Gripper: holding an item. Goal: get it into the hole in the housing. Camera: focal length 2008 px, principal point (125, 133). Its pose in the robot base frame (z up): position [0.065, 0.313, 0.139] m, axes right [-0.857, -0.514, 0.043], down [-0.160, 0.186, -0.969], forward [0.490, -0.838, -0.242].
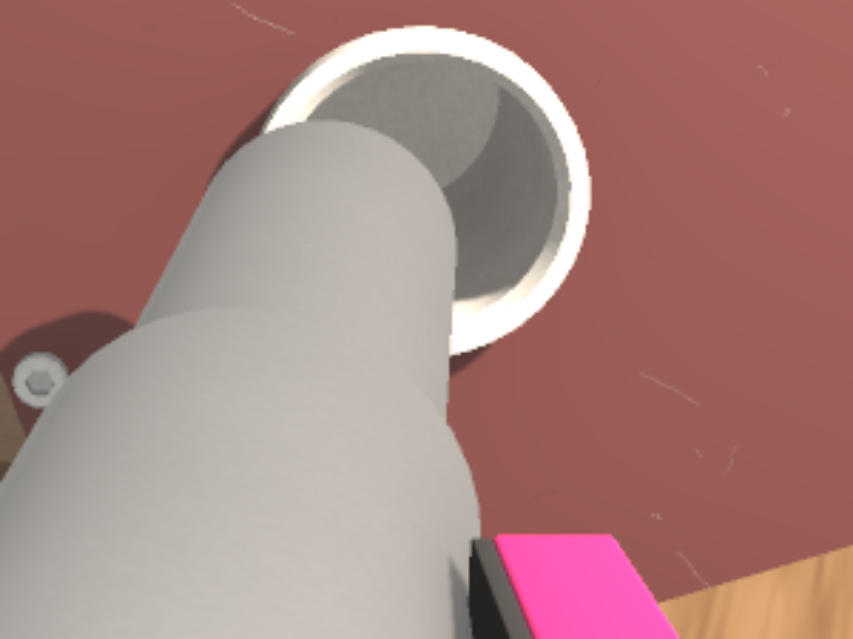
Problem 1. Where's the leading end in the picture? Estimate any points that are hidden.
(325, 241)
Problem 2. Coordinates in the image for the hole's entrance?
(419, 199)
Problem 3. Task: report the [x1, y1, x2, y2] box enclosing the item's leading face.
[216, 134, 437, 346]
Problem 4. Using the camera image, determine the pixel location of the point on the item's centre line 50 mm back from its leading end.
(281, 398)
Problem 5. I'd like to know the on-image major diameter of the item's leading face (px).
224 px
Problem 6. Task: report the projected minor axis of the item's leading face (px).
211 px
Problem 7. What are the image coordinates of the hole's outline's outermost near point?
(389, 67)
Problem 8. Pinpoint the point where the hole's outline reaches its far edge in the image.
(448, 326)
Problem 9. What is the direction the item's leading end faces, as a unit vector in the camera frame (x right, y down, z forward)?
[0.18, -0.23, 0.96]
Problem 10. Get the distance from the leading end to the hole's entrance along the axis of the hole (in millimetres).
10.6 mm
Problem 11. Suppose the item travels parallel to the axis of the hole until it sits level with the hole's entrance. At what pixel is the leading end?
(322, 215)
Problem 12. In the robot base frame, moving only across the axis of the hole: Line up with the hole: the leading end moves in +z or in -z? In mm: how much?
+z, 2.8 mm
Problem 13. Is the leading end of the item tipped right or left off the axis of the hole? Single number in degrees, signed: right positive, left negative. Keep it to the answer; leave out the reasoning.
7
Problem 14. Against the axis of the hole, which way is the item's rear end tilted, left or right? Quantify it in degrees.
left, 7°
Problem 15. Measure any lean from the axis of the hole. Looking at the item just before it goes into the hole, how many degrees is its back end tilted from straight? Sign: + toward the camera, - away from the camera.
+2°
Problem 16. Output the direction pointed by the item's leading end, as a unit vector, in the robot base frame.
[0.36, -0.93, 0.00]
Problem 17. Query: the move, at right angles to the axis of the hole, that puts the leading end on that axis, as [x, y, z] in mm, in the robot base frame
[-10.0, -5.3, 2.8]
